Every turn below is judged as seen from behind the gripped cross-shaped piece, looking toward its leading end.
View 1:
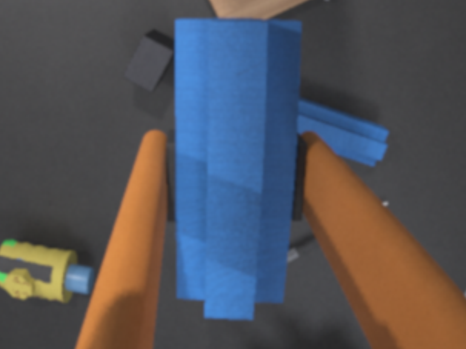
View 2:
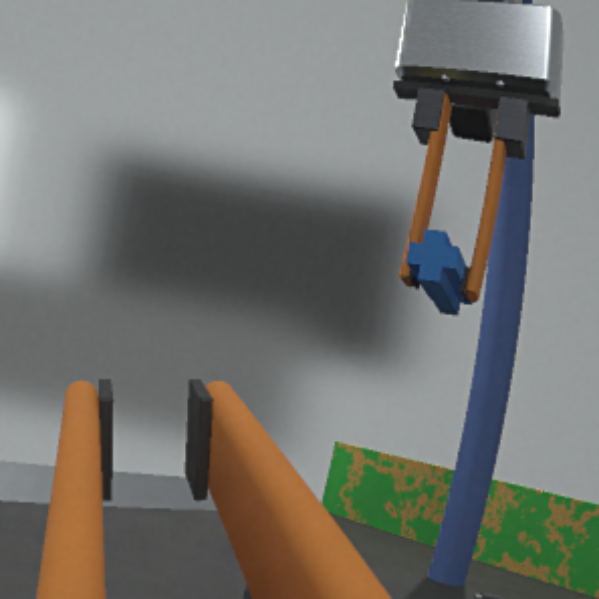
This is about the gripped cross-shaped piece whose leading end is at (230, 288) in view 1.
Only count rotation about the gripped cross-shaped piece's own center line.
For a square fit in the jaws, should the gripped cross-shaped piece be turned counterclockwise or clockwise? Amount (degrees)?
6° counterclockwise
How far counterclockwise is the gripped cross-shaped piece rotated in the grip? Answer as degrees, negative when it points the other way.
-6
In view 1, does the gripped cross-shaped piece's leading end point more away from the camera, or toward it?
Away
